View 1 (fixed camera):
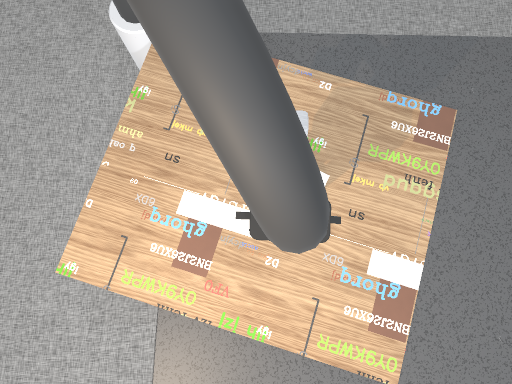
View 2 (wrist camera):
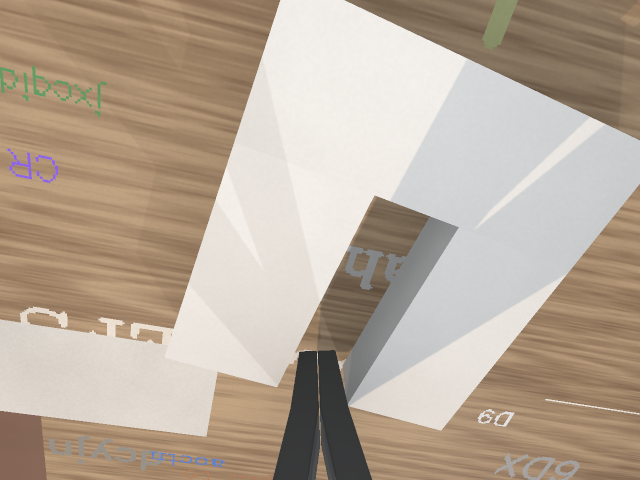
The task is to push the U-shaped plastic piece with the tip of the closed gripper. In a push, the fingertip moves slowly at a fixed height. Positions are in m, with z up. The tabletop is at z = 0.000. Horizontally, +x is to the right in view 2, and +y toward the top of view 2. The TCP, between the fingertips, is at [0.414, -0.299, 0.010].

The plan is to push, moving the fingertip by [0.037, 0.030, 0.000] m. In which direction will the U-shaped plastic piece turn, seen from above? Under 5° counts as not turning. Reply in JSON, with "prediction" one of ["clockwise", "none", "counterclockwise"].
{"prediction": "counterclockwise"}

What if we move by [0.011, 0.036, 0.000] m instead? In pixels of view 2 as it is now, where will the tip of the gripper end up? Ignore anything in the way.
[366, 256]
